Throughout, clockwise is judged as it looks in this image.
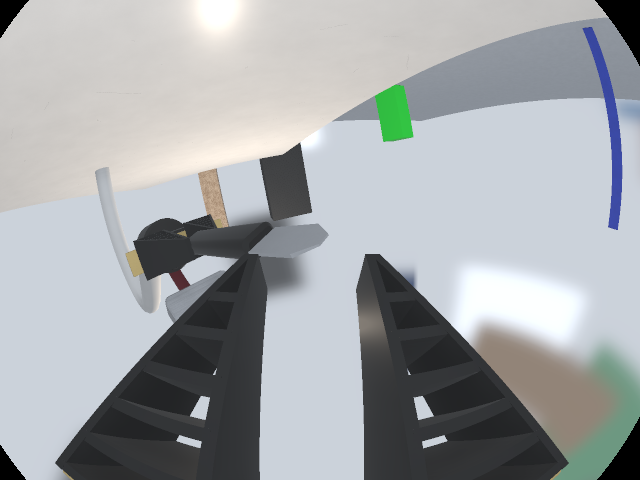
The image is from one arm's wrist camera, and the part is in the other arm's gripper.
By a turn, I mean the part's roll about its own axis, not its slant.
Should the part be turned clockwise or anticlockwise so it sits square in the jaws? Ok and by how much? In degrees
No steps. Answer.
Clockwise, 18 degrees
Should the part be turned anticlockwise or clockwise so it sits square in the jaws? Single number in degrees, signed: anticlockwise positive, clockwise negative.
-18
